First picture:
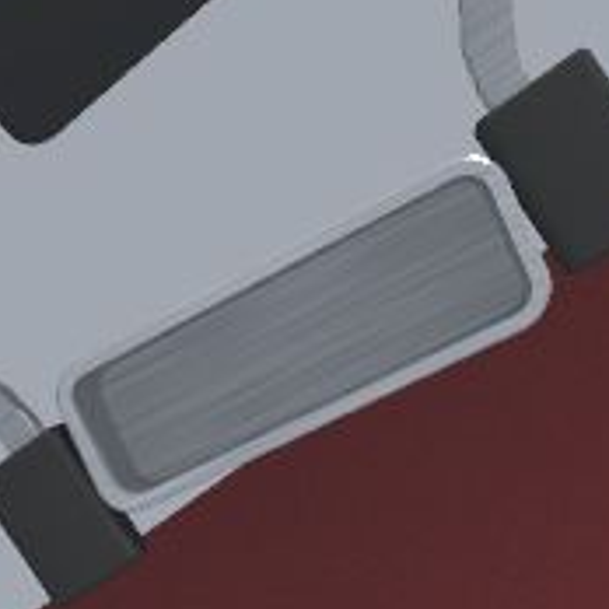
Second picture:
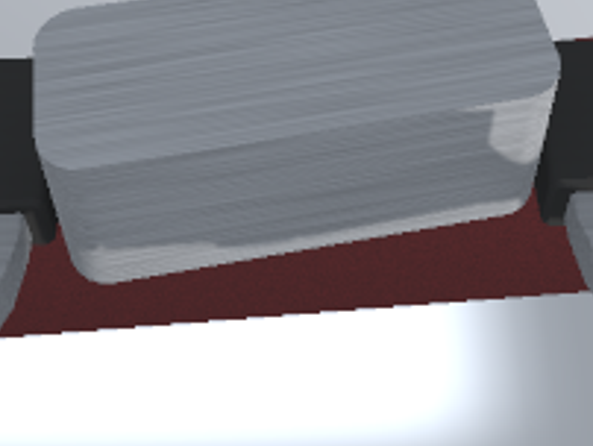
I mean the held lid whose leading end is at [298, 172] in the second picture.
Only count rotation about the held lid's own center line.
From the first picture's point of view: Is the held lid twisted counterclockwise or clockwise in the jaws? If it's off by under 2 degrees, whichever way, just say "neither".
clockwise

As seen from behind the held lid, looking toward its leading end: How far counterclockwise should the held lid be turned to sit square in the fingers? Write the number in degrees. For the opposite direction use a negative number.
-8

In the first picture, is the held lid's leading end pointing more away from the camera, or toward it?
toward

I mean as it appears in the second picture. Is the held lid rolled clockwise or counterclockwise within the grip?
counterclockwise
